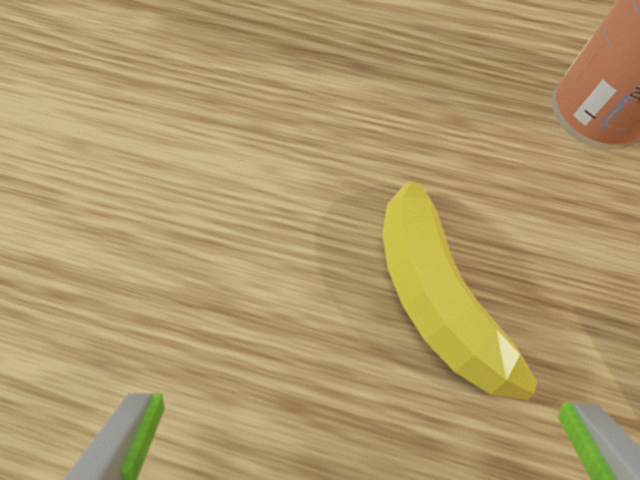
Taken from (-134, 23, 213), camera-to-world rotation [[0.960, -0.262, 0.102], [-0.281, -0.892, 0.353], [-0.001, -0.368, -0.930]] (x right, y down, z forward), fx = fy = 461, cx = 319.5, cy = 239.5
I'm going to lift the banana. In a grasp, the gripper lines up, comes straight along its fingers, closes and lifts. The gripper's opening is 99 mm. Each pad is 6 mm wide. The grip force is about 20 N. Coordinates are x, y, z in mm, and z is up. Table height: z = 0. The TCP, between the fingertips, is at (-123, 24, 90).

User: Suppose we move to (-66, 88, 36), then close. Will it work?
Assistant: No

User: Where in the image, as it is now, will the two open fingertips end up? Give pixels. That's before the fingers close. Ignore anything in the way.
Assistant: (314, 210) and (550, 215)

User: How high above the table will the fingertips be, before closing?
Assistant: 36 mm

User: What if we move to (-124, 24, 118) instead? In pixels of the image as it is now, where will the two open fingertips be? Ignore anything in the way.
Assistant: (115, 394) and (624, 406)

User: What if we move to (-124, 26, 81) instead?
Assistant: (170, 395) and (538, 403)

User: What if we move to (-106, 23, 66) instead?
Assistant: (247, 390) and (576, 397)

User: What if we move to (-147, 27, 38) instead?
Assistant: (142, 416) and (422, 423)

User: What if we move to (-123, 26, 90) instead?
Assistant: (163, 392) and (555, 401)

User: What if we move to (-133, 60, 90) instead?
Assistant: (108, 278) and (466, 285)
